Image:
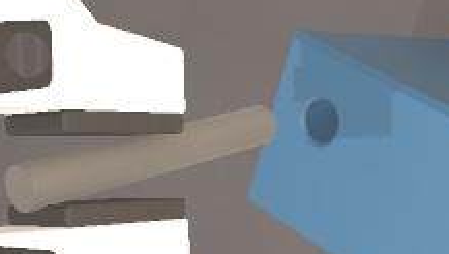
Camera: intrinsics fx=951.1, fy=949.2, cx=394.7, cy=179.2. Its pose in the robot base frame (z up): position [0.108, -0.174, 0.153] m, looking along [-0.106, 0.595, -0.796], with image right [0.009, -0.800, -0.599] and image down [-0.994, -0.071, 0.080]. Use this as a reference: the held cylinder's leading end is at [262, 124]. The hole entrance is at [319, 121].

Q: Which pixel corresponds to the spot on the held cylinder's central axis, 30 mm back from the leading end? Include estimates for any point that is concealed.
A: [82, 172]
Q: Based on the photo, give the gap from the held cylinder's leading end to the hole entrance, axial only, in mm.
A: 13 mm
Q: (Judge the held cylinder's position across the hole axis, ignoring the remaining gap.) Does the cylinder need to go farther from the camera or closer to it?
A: Farther from the camera, by 1 mm.
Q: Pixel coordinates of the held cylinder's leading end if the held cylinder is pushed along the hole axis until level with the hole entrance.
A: [323, 121]
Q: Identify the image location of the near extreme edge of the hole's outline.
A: [336, 120]
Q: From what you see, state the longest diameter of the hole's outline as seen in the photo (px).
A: 45 px
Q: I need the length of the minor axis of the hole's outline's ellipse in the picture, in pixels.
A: 33 px
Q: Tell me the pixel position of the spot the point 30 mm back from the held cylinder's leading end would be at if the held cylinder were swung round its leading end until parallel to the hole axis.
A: [76, 133]
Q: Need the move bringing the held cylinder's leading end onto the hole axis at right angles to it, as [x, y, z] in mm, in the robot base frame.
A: [0.0, 0.8, 0.0]
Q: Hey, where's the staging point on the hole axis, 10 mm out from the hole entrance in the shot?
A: [272, 123]
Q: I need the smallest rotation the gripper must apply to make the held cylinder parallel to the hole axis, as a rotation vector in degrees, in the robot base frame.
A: [-1, 9, 0]
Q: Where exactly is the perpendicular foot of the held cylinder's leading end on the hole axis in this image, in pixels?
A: [258, 124]
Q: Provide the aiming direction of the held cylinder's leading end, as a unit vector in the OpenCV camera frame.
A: [0.58, -0.23, 0.78]
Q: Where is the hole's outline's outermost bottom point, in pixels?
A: [320, 143]
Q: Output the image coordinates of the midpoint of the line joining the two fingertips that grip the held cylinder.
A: [154, 166]
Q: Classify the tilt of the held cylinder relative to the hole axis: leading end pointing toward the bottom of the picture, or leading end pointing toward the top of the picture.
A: Up
